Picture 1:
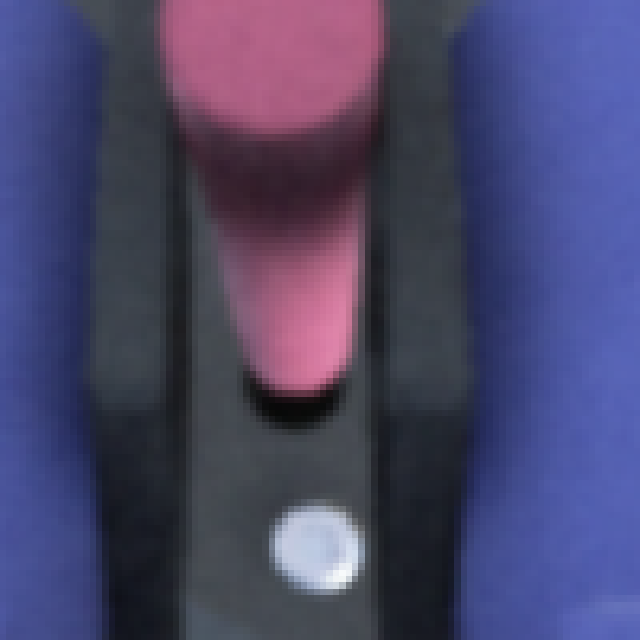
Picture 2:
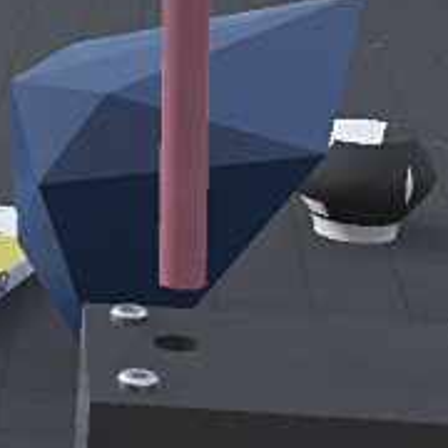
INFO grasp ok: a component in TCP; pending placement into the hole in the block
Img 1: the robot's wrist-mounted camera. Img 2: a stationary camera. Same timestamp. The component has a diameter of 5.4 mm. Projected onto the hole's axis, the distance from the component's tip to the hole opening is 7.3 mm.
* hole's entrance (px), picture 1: (294, 379)
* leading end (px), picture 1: (295, 339)
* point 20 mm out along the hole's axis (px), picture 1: (297, 290)
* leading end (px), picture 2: (182, 285)
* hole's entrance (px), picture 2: (175, 343)
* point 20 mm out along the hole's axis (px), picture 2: (186, 180)
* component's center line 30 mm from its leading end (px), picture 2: (186, 31)
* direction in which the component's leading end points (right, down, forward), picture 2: [0.00, 1.00, 0.09]
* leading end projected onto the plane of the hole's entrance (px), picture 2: (178, 344)
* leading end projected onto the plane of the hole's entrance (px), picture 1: (294, 369)
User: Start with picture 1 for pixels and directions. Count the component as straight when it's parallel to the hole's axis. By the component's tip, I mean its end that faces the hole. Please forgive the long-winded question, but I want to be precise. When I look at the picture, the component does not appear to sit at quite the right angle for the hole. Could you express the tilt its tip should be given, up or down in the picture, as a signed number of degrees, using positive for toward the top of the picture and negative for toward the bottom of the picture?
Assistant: -6.6°
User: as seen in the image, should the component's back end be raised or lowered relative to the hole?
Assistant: it should be raised.
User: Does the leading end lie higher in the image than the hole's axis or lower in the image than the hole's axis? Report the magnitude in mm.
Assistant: higher, 0.6 mm
